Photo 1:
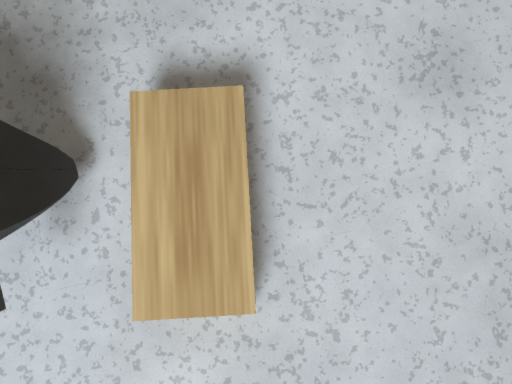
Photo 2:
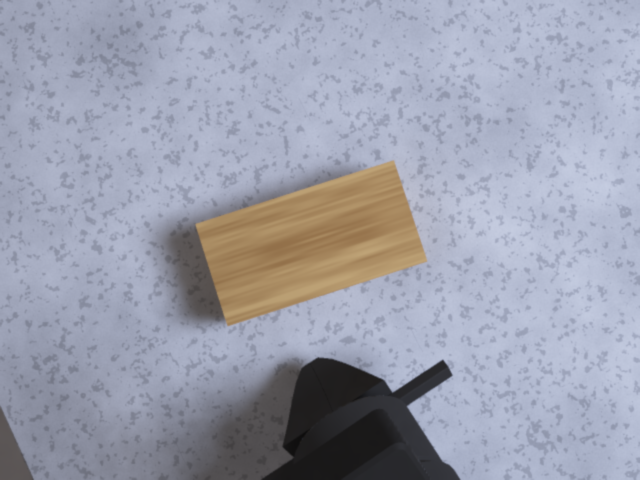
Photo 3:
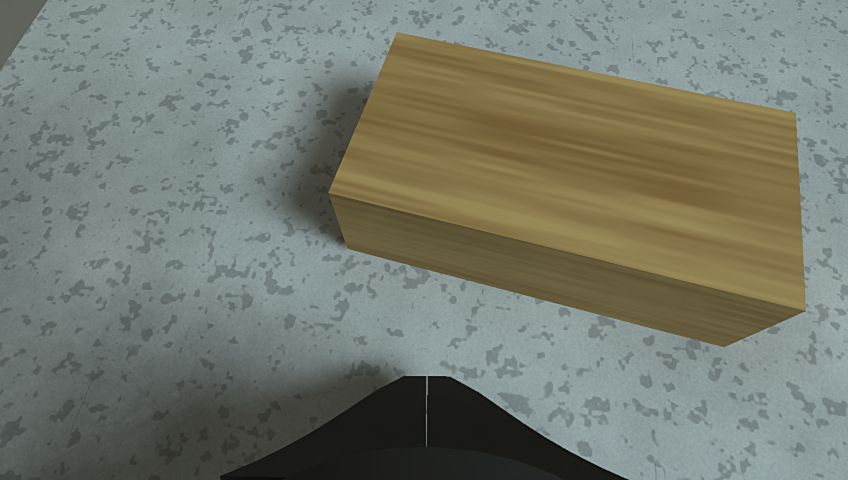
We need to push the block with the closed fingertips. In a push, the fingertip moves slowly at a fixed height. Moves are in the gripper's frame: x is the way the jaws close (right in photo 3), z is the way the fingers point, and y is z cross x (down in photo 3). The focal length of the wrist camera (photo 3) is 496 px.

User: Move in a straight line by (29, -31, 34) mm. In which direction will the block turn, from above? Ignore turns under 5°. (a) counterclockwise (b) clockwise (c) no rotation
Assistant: c

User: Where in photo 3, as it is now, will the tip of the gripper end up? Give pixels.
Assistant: (530, 222)

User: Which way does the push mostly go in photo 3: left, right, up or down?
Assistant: up

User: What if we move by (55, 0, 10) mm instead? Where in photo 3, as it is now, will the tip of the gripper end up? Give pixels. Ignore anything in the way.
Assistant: (632, 363)

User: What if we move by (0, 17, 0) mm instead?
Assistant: (426, 438)

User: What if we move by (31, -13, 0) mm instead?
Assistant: (558, 342)

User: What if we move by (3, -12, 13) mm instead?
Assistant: (438, 318)
